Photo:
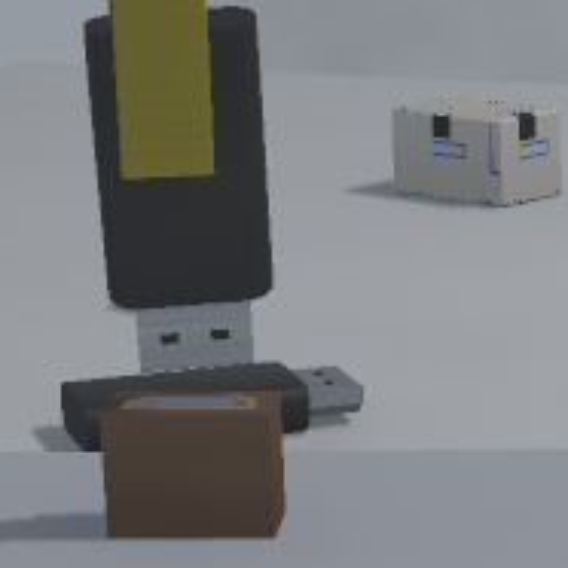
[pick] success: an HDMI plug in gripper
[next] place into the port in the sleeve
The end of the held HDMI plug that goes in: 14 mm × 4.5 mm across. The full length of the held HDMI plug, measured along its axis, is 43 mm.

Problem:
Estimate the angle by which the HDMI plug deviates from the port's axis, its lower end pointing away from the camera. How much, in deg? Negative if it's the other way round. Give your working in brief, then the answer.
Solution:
If it were straight, the HDMI plug would be seen about 77° from end-on
It's seen about 65° from end-on
Its tail end leans 77 - 65 = 12° towards the camera, so its lower end points away from the camera
Final answer: 12

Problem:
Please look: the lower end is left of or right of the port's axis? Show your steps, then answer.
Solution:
Lower end at [196, 361], port at [190, 402]
Gap along the axis ≈ 4.6 mm
Pushed straight in, it lands at [198, 397]
Its miss has a component of 8.0 px right
Scale that way ≈ 8.1 px/mm
Offset = 8.0 / 8.1 = 1.0 mm
Final answer: right

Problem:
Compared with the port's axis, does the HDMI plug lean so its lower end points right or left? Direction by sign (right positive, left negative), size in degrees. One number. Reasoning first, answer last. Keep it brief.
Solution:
Lower end at [196, 361]
20 mm back along its center line: [184, 208]
If it were straight, that would be at [188, 199]
The difference has a component of 3.9 px left
At about 8.32 px/mm, that's 3.9 / 8.32 = 0.5 mm
Its tail end leans asin(0.5 / 20) = 1° that way, so its lower end points right
Final answer: 1

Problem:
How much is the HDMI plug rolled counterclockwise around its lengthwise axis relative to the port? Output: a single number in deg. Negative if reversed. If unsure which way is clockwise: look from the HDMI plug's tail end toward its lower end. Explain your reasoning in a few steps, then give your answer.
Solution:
Across its lower end, its midline runs from [140, 365] to [253, 356]
Matched to the port, that would run from [140, 361] to [252, 361]
So it's rolled about 11° counterclockwise
Final answer: 11

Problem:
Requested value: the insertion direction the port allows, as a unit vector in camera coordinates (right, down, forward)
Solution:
[0.03, 0.93, 0.36]

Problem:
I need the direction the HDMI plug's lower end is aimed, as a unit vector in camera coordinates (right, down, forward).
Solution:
[0.03, 0.84, 0.54]

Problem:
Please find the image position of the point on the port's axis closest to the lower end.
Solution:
[188, 365]
